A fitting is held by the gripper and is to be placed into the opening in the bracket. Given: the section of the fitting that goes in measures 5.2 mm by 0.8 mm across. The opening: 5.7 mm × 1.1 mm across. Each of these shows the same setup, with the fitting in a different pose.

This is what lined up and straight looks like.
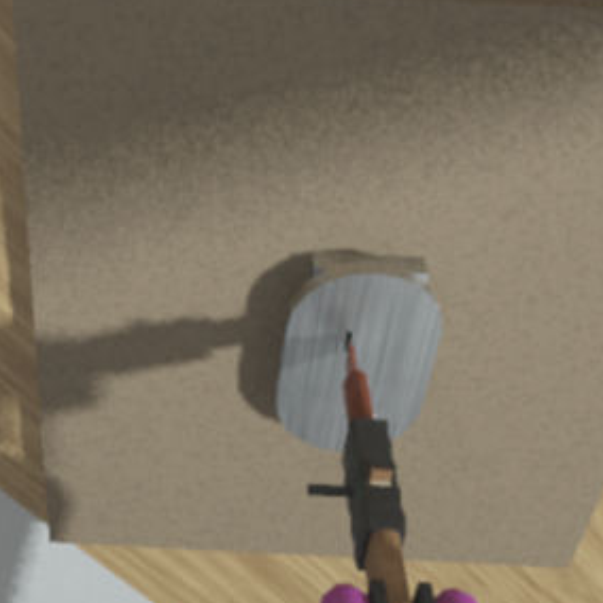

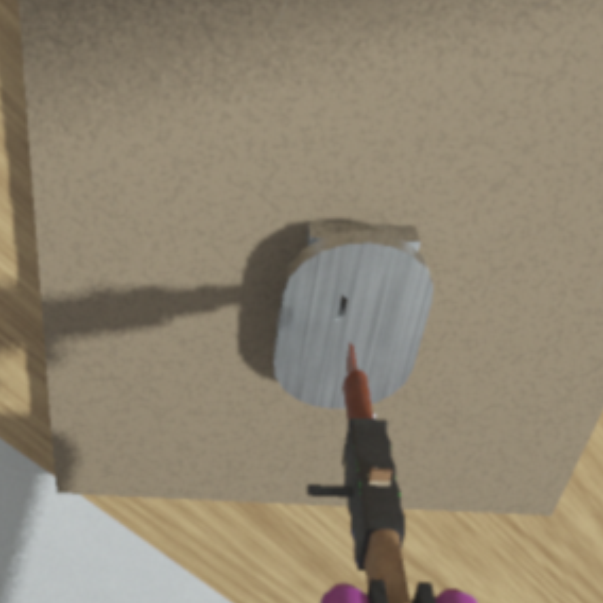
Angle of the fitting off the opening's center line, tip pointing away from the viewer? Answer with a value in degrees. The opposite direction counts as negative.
3

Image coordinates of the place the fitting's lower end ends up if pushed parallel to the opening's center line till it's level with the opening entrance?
[343, 307]

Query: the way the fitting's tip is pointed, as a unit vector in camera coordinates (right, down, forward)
[0.02, -0.55, 0.83]

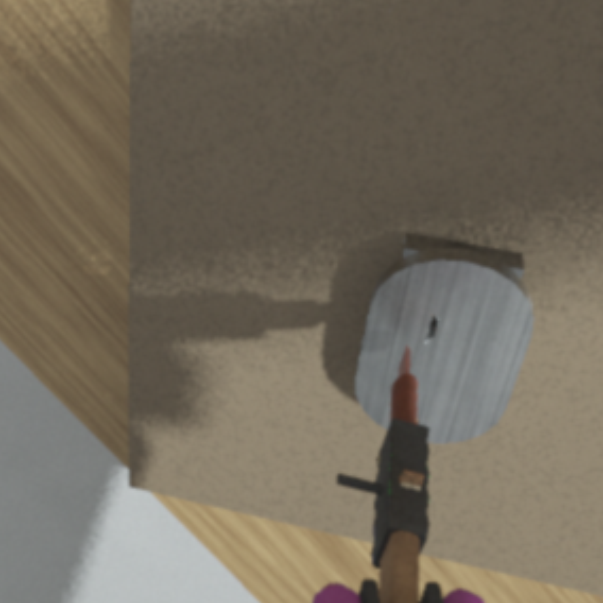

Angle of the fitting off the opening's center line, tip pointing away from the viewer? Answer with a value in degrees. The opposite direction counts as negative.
0

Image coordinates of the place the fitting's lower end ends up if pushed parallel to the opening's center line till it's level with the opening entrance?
[406, 341]

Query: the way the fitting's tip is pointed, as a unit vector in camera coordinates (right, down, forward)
[0.20, -0.54, 0.81]

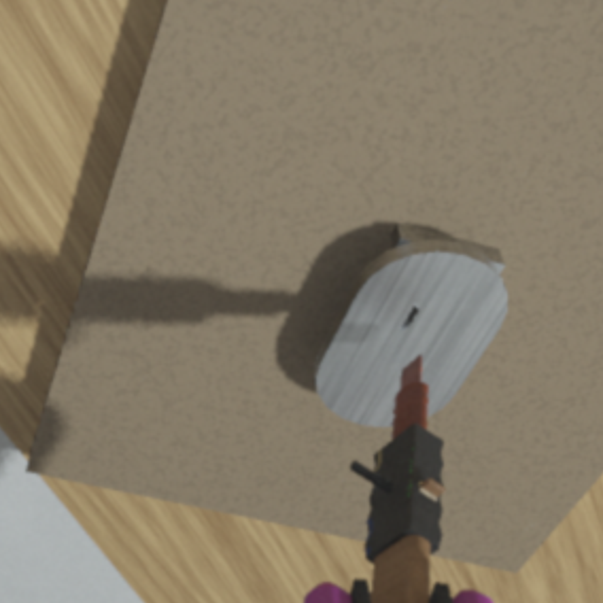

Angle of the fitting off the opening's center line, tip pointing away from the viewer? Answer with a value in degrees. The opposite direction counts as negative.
5

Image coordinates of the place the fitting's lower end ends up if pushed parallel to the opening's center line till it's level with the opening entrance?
[407, 334]

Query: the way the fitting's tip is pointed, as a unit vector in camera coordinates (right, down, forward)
[0.23, -0.51, 0.82]

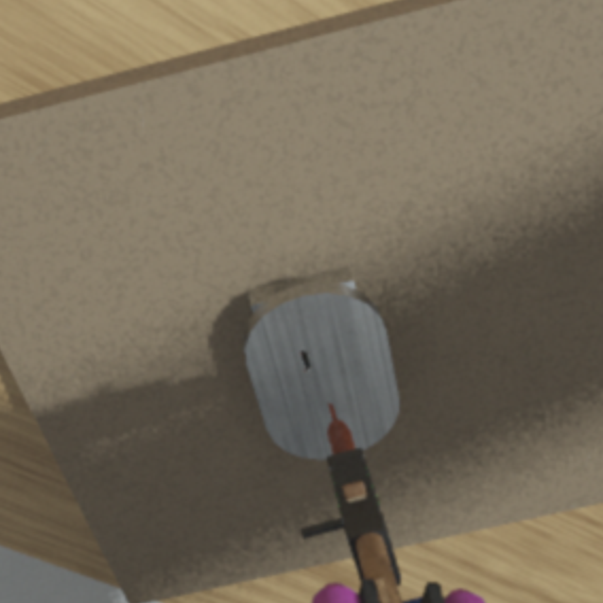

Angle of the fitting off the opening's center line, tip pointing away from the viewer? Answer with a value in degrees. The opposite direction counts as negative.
15

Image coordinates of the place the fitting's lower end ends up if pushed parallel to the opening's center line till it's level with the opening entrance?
[321, 366]

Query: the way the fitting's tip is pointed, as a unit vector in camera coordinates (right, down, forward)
[-0.02, -0.28, 0.96]

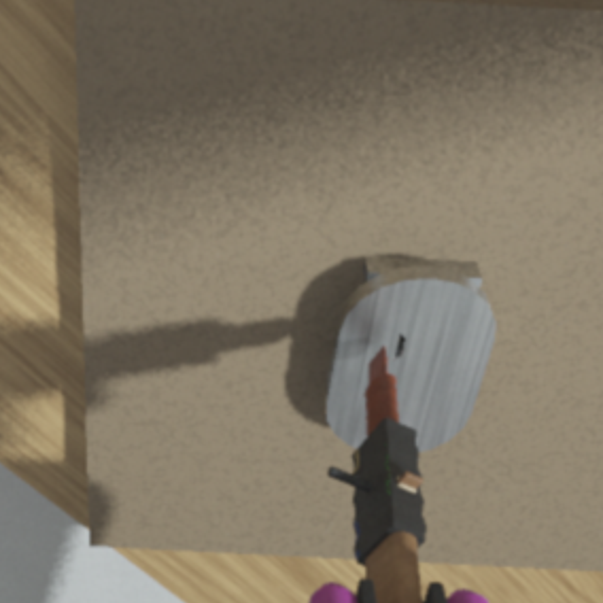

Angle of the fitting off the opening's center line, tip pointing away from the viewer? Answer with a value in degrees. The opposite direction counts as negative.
2

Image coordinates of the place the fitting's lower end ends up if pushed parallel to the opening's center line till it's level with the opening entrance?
[376, 346]

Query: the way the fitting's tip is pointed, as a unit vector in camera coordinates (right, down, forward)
[0.12, -0.54, 0.83]

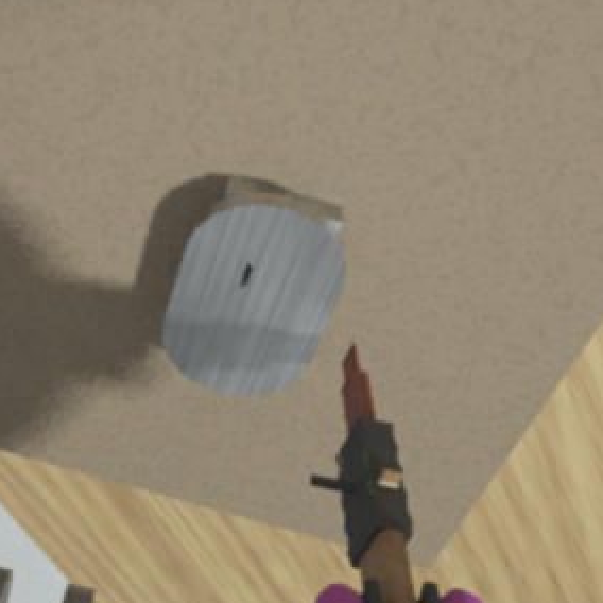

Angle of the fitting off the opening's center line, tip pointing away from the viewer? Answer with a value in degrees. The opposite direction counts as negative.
1

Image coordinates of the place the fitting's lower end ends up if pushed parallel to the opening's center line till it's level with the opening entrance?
[349, 350]

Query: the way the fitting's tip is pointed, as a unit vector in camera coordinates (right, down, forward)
[0.02, -0.55, 0.83]

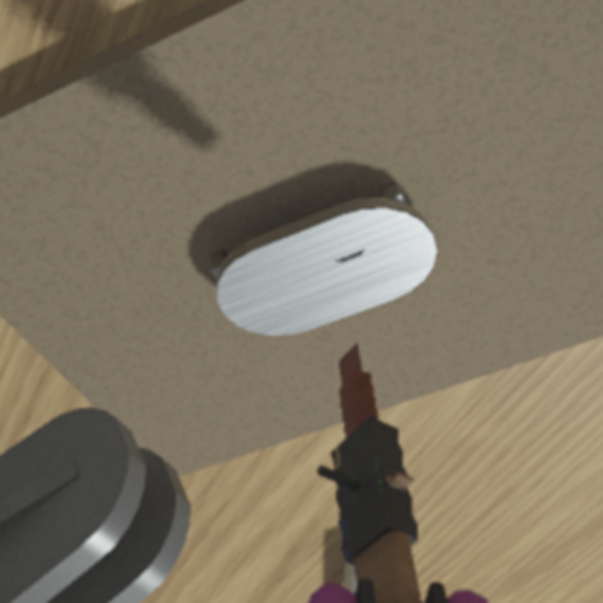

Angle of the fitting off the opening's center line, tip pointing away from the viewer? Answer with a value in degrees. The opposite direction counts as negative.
7

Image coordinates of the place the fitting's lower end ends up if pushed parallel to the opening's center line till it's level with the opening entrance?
[329, 251]

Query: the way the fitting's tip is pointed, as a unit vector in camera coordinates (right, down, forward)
[0.02, -0.55, 0.83]
